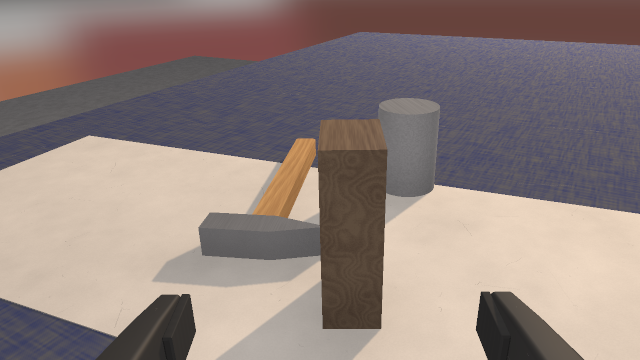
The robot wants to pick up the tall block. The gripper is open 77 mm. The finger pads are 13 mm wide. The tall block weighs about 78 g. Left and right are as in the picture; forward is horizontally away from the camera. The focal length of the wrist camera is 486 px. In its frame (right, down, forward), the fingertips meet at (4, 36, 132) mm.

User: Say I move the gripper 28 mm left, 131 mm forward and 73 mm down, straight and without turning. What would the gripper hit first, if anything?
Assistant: The tall block
